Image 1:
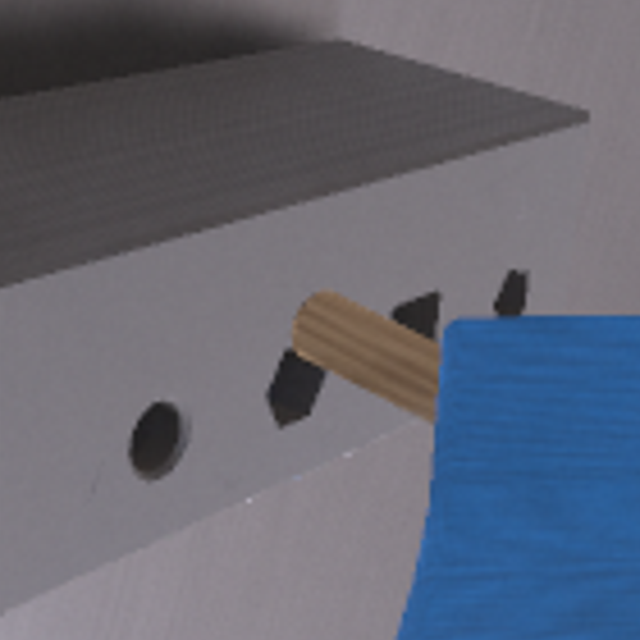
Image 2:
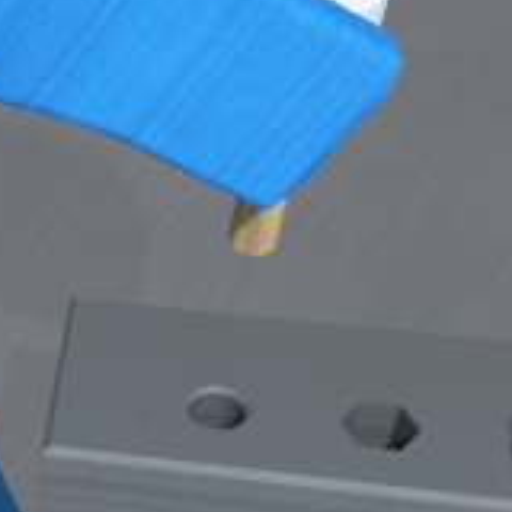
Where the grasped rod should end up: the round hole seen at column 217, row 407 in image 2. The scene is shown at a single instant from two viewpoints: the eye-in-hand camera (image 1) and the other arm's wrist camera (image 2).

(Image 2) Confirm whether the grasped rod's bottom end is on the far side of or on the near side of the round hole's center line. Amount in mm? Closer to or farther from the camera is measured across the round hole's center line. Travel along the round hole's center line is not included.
far side, 12 mm
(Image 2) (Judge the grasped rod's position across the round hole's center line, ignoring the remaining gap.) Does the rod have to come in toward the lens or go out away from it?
in
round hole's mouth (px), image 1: (160, 438)
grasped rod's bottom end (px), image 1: (309, 319)
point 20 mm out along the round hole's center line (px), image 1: (391, 533)
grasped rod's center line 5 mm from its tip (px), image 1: (370, 351)
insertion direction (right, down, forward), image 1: [-0.86, -0.33, 0.39]
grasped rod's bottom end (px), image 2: (252, 241)
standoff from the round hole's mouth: 11 mm
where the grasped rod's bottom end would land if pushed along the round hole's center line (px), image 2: (235, 329)
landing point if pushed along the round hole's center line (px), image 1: (179, 272)
